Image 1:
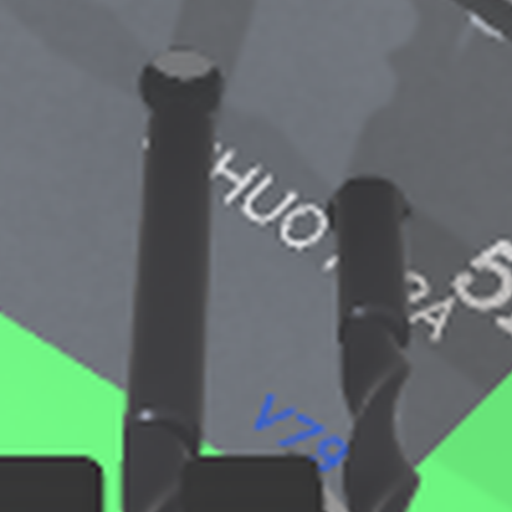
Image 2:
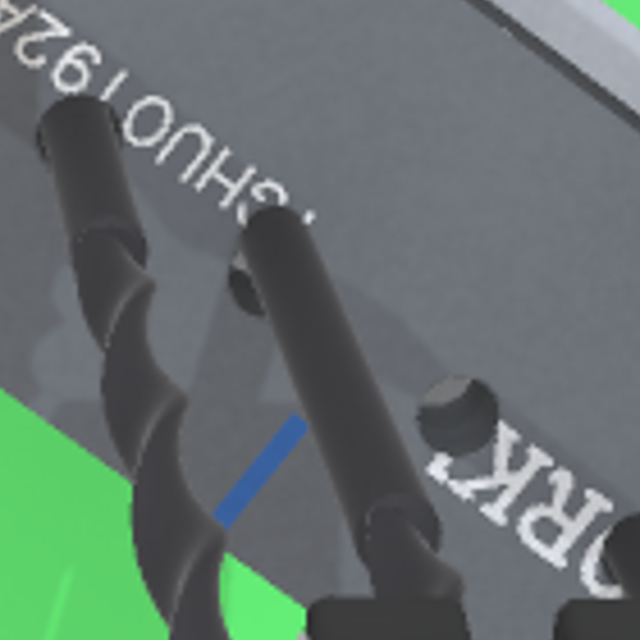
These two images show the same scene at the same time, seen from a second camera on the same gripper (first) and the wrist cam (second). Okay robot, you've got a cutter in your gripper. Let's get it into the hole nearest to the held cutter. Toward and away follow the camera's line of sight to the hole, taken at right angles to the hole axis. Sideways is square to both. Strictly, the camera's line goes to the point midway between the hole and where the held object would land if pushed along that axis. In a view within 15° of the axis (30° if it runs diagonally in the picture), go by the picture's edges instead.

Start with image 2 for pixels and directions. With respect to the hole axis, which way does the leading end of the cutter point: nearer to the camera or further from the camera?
Further
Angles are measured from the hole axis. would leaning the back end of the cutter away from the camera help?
yes
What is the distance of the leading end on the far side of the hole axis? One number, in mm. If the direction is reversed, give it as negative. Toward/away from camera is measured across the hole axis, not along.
-2.3
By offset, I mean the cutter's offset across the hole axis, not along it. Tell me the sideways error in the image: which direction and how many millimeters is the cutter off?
Right, 0.9 mm
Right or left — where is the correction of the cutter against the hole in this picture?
Left
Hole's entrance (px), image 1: (181, 87)
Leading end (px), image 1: (180, 128)
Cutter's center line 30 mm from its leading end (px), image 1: (161, 471)
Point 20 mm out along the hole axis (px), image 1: (169, 286)
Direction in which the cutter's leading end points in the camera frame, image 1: [0.01, -0.50, 0.87]
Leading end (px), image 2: (274, 237)
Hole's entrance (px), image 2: (271, 279)
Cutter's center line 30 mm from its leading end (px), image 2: (411, 567)
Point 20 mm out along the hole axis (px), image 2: (353, 503)
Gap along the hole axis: 0.2 mm
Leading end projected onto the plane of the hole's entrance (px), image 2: (273, 235)
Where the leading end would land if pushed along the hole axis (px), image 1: (180, 126)
